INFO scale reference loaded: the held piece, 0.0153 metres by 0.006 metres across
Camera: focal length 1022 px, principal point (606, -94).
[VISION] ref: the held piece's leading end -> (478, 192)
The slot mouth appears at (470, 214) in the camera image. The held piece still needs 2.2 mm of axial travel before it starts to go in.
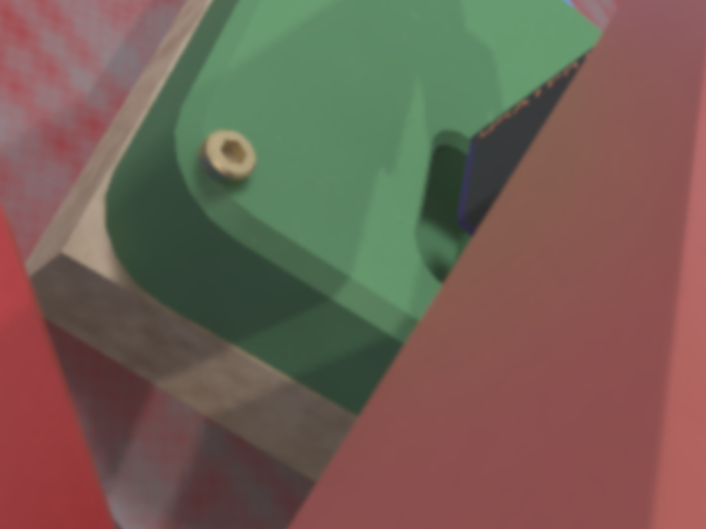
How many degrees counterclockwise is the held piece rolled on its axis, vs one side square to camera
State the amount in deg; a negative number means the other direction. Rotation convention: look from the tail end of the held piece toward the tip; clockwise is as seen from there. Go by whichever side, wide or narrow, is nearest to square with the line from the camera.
31
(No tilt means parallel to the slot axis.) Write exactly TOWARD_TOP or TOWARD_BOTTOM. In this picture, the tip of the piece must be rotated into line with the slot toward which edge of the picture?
TOWARD_BOTTOM
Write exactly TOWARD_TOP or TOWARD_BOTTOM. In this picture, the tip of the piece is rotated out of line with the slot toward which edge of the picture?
TOWARD_TOP
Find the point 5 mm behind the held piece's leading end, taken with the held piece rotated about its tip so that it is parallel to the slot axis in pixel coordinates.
(507, 170)
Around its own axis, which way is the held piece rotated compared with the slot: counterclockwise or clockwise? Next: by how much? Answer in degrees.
1 degree clockwise
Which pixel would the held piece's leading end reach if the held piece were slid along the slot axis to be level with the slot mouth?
(466, 202)
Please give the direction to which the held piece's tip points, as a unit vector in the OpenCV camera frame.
[-0.74, 0.59, 0.31]
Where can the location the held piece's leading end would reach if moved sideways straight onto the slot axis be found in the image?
(482, 204)
